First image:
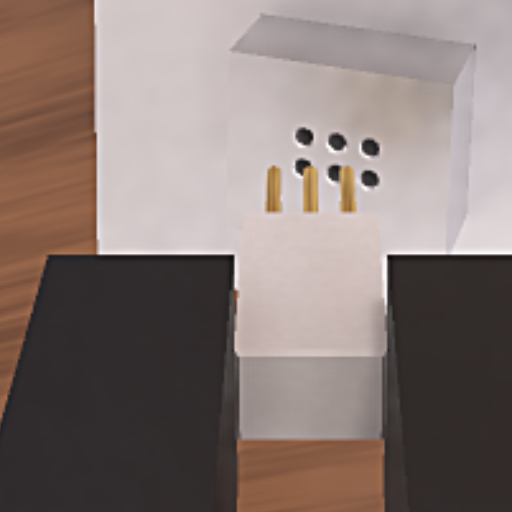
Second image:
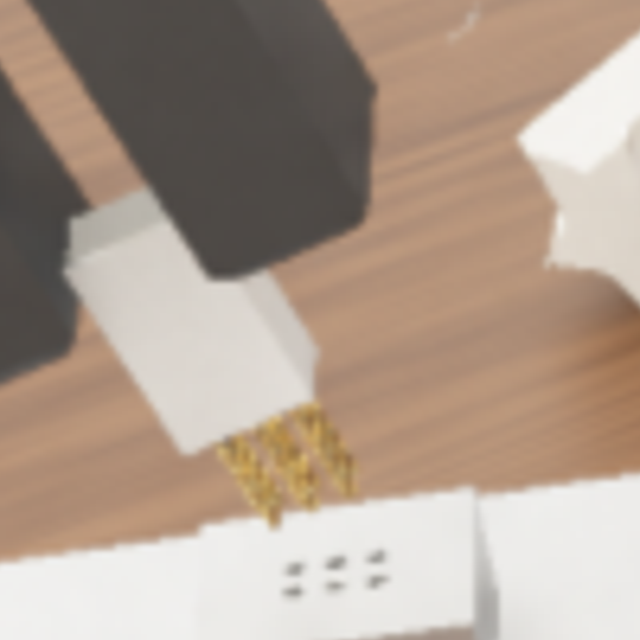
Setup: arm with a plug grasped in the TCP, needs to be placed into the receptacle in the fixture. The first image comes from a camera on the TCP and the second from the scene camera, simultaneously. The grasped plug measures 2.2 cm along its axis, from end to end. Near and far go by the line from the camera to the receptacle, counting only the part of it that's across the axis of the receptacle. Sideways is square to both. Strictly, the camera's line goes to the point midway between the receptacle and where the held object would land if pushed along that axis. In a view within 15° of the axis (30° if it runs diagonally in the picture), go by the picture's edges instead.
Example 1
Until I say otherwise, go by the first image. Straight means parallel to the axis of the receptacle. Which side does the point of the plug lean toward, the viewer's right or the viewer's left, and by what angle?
The viewer's left, 17°

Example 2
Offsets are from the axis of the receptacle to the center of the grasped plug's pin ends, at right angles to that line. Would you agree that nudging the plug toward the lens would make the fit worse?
Yes

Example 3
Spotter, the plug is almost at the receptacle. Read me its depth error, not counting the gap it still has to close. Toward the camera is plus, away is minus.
+0.6 mm
